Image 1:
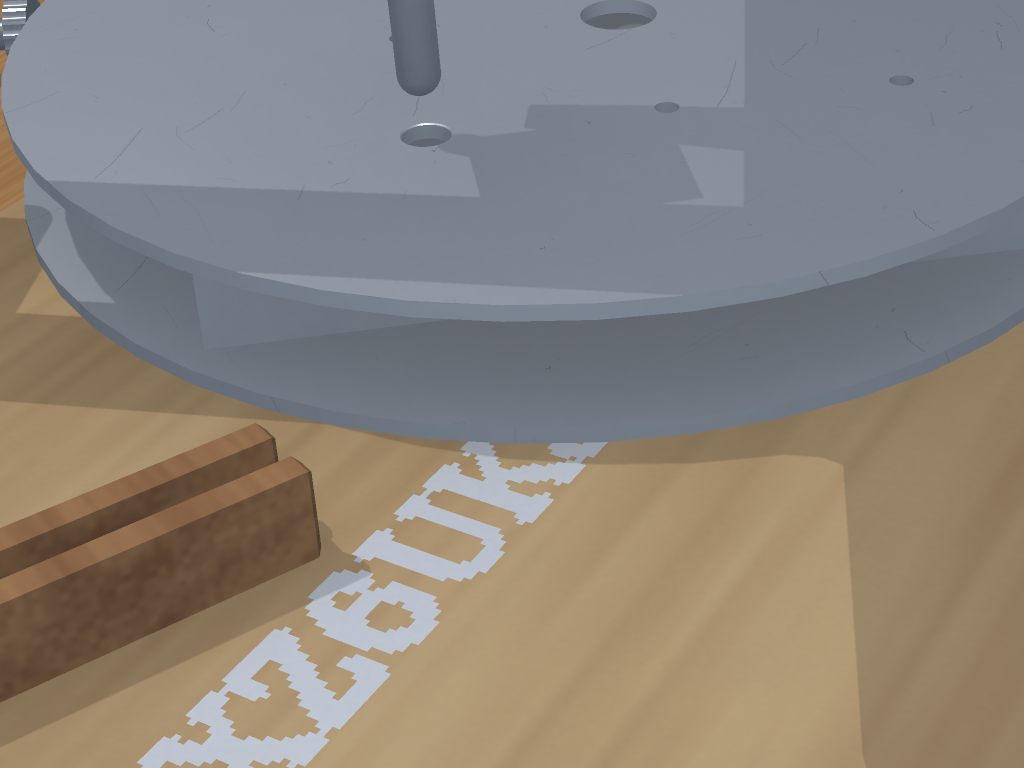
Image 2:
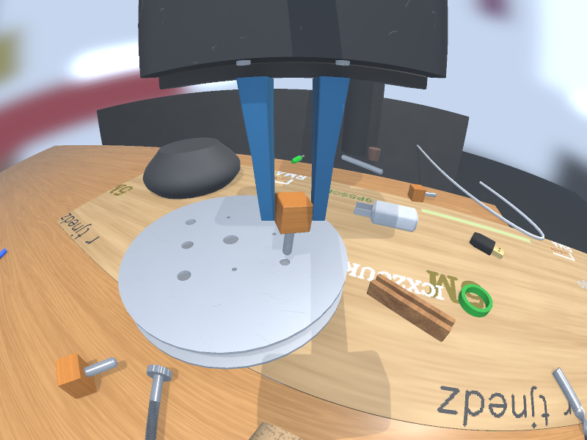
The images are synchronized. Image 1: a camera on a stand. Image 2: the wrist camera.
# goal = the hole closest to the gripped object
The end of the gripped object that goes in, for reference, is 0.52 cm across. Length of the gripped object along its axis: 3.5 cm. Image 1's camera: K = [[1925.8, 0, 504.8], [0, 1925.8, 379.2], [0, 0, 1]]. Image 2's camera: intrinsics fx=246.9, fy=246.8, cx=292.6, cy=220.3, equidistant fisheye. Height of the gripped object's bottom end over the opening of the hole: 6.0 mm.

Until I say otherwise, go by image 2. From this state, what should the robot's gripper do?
Swing the gripped object's top 5.3° left, pivoting on its lower end. Shift the gripped object 1.0 mm left. Then slide it straight in.
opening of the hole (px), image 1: x=426, y=134
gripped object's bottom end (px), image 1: x=420, y=92
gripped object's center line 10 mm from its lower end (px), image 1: x=412, y=16
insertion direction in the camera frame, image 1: [0.05, 0.83, 0.55]
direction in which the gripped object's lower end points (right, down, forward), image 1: [0.07, 0.78, 0.63]
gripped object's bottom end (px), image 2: x=286, y=254
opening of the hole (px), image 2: x=284, y=261
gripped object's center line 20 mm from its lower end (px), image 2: x=290, y=224
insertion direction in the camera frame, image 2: [-0.03, 0.85, 0.52]
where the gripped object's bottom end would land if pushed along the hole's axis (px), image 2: x=286, y=262
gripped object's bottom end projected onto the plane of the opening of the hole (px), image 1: x=424, y=138
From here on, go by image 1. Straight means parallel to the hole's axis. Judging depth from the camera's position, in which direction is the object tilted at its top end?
Toward the camera's position
